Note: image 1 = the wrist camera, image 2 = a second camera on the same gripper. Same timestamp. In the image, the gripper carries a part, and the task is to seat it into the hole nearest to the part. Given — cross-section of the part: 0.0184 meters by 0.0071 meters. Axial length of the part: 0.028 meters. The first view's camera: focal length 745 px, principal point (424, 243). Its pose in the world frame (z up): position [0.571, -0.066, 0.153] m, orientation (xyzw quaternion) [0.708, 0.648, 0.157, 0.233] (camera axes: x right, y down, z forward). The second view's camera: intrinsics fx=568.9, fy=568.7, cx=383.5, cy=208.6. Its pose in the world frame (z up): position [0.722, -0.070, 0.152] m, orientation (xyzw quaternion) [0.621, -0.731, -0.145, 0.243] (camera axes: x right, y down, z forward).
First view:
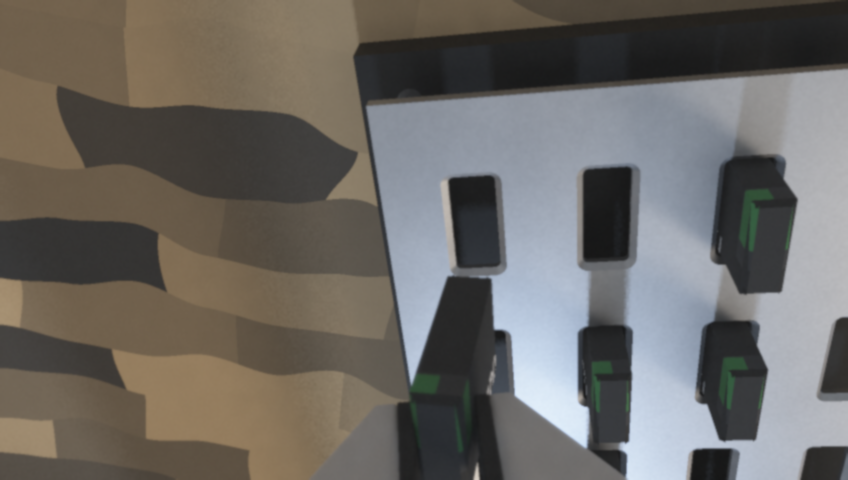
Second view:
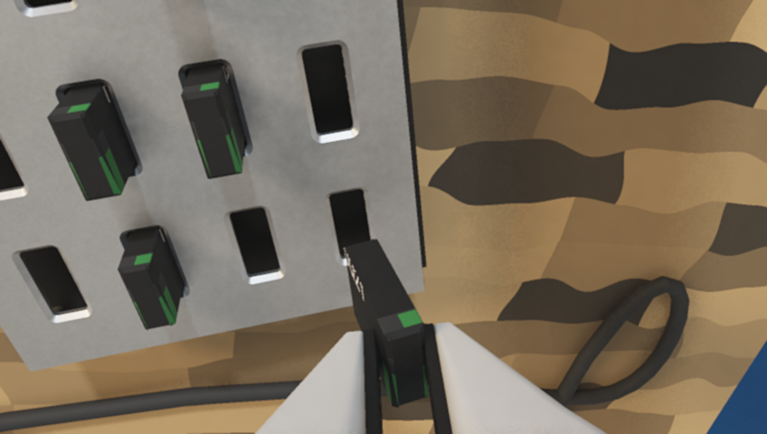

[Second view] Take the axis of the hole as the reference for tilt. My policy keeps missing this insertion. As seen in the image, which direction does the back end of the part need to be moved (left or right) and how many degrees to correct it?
Left, 7.6 degrees
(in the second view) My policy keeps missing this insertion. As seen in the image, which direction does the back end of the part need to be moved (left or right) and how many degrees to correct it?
Left, 7.6 degrees
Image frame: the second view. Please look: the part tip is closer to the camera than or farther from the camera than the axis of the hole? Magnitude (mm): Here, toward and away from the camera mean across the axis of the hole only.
3.4 mm closer
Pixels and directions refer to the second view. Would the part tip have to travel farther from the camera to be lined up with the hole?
Yes
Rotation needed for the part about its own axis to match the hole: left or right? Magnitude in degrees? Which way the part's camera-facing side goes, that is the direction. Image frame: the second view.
1.4 deg left
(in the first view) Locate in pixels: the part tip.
(473, 320)
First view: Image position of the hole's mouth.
(474, 226)
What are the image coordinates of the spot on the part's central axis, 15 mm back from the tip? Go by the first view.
(457, 383)
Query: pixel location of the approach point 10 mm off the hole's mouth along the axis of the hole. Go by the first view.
(473, 256)
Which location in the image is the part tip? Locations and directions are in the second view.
(364, 275)
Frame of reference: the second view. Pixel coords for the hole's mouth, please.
(352, 227)
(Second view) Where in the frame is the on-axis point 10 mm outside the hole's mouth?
(357, 250)
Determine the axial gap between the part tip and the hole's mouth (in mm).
23.7
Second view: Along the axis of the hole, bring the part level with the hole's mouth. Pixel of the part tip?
(350, 216)
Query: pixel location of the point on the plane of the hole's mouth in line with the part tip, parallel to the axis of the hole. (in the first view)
(476, 242)
